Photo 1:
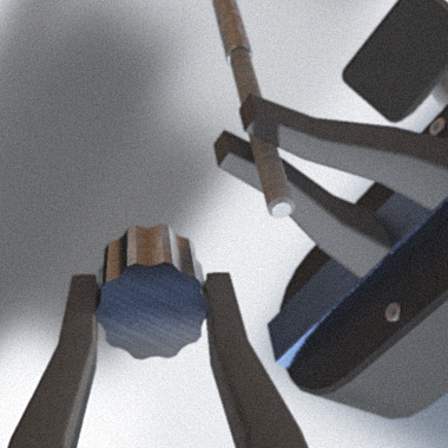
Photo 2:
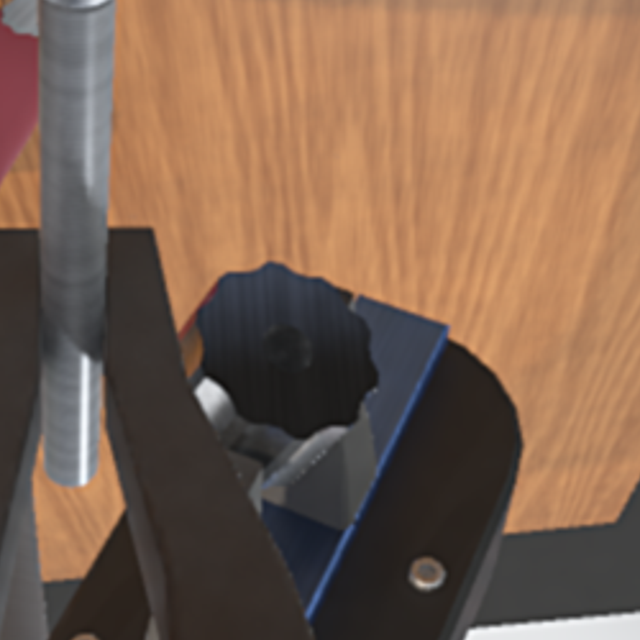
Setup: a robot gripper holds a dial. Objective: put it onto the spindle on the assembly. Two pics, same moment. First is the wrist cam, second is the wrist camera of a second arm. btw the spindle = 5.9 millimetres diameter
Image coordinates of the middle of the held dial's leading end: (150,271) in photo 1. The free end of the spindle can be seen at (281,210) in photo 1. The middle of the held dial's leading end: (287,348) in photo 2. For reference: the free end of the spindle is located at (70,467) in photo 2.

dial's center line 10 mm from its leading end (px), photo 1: (151,292)
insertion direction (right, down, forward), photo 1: [-0.06, -0.72, 0.69]
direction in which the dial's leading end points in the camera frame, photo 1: [-0.04, -0.47, 0.88]
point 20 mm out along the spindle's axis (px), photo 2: (69,559)
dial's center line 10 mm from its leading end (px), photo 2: (256,383)
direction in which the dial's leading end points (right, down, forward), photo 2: [0.24, -0.48, -0.84]
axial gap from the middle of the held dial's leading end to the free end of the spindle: 3.5 mm
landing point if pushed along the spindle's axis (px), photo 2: (291,329)
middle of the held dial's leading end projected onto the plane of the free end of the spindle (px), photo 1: (149,260)
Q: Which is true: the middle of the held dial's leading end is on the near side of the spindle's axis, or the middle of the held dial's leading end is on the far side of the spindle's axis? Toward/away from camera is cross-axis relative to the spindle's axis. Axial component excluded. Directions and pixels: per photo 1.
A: far side
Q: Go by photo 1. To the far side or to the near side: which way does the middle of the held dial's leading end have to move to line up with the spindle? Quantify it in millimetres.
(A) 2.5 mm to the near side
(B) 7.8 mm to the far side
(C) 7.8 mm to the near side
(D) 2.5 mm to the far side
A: C
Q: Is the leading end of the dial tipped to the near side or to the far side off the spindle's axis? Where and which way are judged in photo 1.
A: far side
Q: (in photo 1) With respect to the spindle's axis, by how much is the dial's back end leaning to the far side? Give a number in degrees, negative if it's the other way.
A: -18
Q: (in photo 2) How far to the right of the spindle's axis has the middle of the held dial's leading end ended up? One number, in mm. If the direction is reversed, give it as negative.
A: 22.3
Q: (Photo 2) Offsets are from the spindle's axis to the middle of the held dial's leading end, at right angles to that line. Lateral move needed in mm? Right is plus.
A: -22.3 mm
